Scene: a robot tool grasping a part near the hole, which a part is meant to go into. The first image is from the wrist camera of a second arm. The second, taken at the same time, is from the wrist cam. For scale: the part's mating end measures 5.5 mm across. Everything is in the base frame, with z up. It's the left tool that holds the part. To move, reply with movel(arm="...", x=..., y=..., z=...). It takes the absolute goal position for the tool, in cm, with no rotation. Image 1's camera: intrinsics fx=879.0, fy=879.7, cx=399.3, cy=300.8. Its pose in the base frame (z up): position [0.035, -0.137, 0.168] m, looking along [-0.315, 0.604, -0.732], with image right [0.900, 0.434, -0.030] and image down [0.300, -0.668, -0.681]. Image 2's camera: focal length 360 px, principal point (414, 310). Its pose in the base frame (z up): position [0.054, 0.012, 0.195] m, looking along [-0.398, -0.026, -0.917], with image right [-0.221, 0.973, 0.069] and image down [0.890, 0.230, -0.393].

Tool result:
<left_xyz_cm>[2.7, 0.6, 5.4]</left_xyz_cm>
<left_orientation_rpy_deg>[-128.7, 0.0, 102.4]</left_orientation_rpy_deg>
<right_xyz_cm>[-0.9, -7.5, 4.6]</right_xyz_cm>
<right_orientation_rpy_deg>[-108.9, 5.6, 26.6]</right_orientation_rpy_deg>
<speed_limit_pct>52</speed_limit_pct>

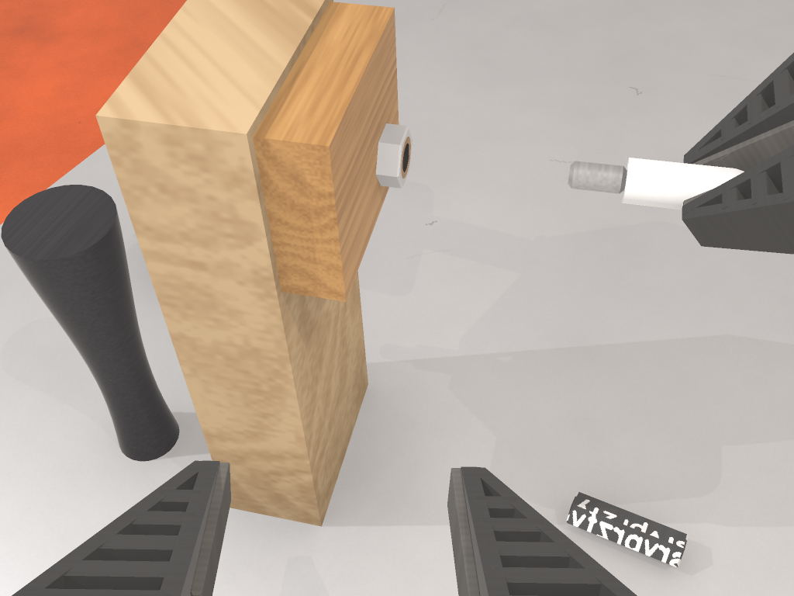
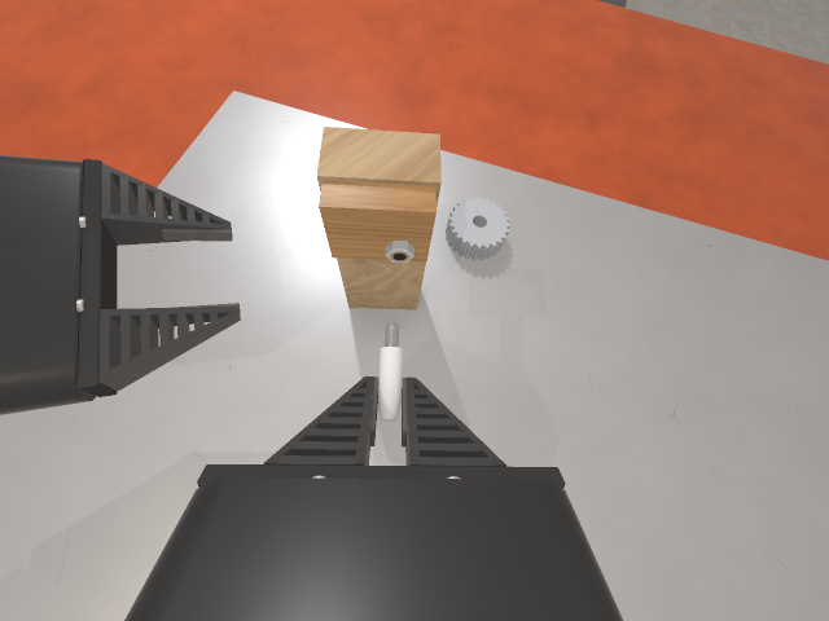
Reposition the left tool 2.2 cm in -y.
movel(arm="left", x=2.7, y=-1.6, z=5.4)

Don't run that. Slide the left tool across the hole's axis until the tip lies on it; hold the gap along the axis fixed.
movel(arm="left", x=2.7, y=0.8, z=5.1)
